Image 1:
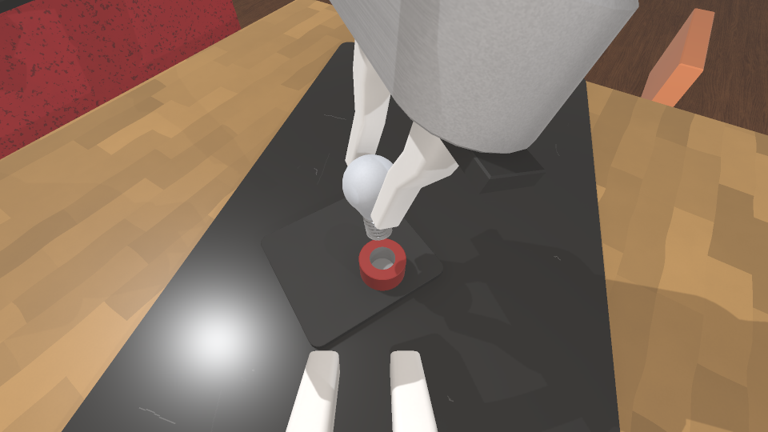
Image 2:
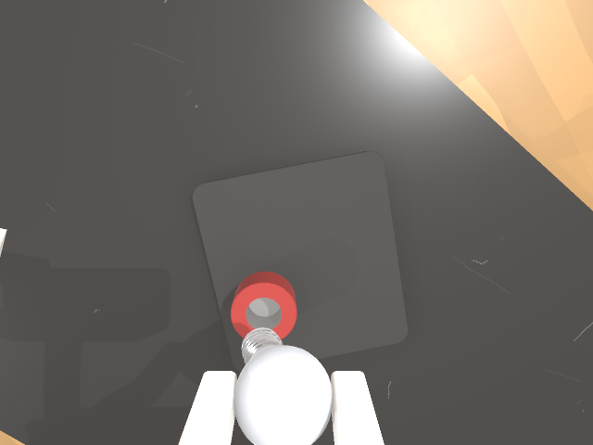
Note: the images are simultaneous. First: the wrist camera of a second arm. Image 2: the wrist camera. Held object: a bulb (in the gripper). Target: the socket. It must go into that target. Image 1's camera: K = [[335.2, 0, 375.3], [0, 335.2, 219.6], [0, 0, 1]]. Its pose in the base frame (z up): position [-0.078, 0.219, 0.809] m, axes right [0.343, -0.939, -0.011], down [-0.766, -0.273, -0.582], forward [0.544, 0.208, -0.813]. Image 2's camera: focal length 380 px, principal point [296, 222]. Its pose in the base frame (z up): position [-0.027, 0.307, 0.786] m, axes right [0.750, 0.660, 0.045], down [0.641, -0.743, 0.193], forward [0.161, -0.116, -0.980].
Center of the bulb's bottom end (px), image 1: [379, 231]
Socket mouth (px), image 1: [382, 258]
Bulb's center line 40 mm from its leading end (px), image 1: [368, 166]
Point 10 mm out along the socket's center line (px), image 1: [382, 249]
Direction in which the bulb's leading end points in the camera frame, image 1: [0.13, 0.75, 0.65]
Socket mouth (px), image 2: [263, 314]
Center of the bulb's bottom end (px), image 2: [260, 345]
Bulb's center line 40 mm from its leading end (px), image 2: [293, 419]
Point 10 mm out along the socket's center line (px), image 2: [262, 325]
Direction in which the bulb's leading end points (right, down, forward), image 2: [-0.30, -0.16, 0.94]
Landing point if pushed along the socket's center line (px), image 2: [263, 310]
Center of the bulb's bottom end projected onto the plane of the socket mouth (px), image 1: [379, 259]
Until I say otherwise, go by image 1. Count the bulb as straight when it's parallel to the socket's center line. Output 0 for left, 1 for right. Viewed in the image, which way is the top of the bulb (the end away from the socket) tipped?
0
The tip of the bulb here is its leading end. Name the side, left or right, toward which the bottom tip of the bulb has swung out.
right
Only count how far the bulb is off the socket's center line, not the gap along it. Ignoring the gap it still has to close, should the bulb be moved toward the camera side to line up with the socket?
No
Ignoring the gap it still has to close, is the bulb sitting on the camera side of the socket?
Yes
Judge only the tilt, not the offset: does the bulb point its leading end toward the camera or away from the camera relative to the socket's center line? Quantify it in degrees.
Toward, 13°
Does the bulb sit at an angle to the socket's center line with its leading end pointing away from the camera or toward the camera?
Toward
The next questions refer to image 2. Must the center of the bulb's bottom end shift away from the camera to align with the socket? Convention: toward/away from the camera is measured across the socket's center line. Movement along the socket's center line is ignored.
Yes
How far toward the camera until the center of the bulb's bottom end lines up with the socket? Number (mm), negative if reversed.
-1.9
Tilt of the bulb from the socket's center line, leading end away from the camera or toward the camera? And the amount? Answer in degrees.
Away, 3°
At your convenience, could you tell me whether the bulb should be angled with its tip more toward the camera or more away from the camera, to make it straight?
Toward
